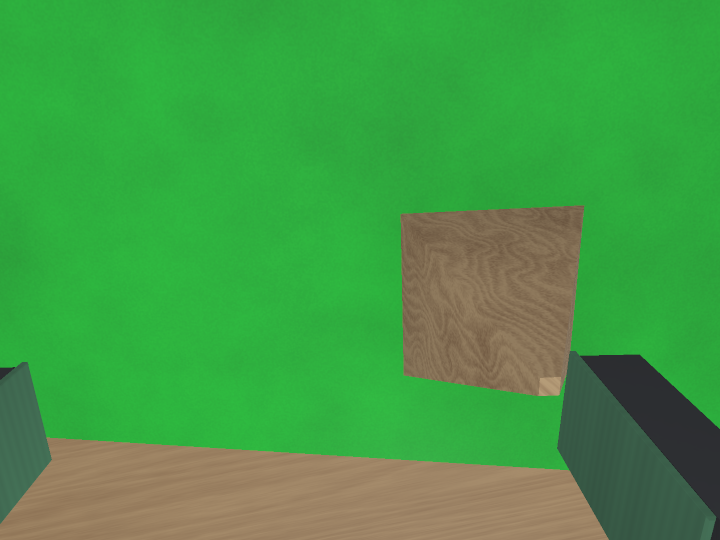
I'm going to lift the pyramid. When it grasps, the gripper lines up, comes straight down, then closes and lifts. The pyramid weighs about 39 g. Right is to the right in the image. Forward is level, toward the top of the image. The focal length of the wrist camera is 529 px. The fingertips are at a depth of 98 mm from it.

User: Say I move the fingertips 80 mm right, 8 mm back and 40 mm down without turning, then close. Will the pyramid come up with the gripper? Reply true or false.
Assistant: true
